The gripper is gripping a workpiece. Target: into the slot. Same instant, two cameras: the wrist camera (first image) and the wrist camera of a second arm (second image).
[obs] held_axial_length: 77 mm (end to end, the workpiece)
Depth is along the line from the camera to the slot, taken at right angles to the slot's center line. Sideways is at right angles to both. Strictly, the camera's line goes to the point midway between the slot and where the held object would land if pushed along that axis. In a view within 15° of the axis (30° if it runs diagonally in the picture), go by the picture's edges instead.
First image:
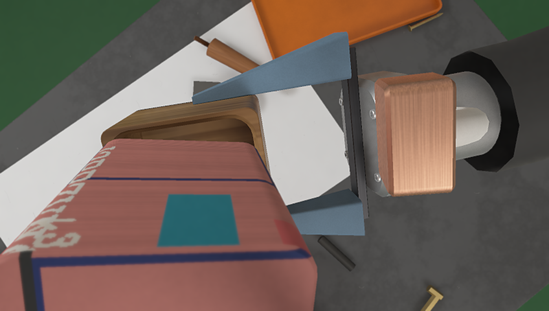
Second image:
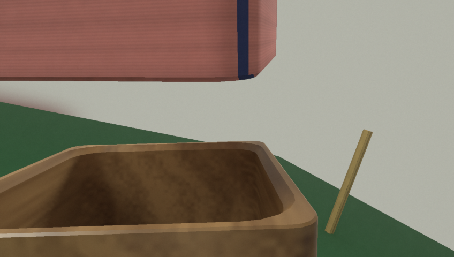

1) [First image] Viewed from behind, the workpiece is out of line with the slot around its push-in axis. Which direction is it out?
Clockwise
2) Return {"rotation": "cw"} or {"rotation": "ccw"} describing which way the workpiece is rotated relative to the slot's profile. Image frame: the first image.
{"rotation": "cw"}
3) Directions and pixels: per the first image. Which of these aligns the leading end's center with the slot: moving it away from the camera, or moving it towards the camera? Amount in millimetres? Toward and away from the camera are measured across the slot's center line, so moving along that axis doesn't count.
away, 2.5 mm
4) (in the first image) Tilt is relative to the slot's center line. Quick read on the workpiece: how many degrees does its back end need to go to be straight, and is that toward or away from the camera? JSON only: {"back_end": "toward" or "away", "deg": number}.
{"back_end": "away", "deg": 4}
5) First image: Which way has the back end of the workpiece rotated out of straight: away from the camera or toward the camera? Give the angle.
Toward the camera, 4°
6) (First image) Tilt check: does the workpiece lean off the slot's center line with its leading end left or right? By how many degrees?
left, 7°
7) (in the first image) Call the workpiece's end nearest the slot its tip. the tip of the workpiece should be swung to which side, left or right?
right
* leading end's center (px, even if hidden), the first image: (183, 211)
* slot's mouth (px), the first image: (194, 191)
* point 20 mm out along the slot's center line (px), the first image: (186, 211)
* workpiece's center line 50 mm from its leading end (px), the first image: (173, 294)
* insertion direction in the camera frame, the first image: [-0.04, -0.31, 0.95]
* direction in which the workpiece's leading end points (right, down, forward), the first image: [-0.18, -0.28, 0.94]
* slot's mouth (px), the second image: (147, 168)
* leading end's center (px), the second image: (151, 65)
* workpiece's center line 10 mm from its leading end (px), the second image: (147, 21)
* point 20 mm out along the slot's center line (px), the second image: (142, 89)
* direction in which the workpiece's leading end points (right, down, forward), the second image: [0.02, 0.96, 0.28]
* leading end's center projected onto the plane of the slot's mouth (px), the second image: (157, 168)
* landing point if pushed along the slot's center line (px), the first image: (194, 186)
